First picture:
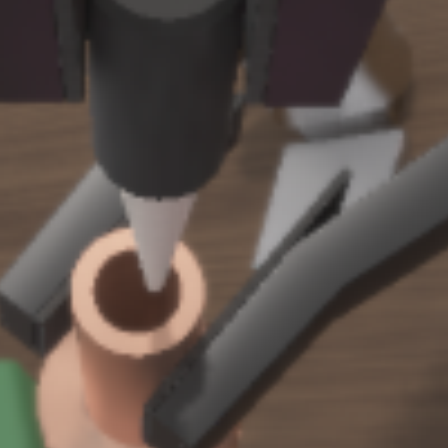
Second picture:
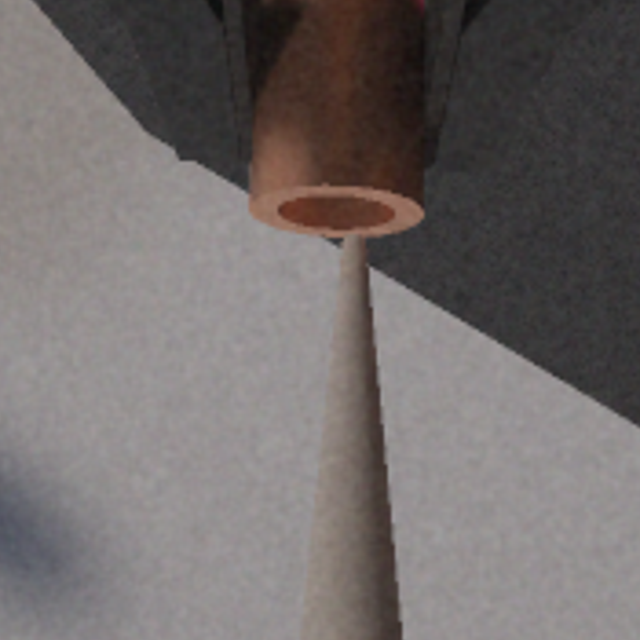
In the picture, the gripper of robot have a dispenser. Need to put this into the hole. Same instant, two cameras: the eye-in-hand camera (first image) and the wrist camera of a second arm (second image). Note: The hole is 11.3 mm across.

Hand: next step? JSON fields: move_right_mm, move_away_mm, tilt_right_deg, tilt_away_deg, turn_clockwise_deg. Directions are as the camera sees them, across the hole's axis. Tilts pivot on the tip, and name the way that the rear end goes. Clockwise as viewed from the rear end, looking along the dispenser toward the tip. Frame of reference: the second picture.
{"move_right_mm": -1.8, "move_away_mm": 1.4, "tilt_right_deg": -1, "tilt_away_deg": 0, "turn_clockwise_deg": 0}
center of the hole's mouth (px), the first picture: (137, 290)
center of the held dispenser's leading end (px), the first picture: (155, 283)
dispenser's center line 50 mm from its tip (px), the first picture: (161, 118)
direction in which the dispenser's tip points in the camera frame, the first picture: [0.00, 0.47, 0.88]
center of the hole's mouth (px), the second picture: (336, 213)
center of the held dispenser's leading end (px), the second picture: (354, 237)
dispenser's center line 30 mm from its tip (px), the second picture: (351, 578)
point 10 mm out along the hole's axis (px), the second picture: (333, 316)
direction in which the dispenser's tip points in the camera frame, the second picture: [0.02, -0.92, 0.40]
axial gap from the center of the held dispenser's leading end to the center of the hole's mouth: 2.8 mm
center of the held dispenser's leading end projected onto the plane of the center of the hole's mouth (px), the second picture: (355, 209)
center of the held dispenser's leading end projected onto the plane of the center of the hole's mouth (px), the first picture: (155, 290)
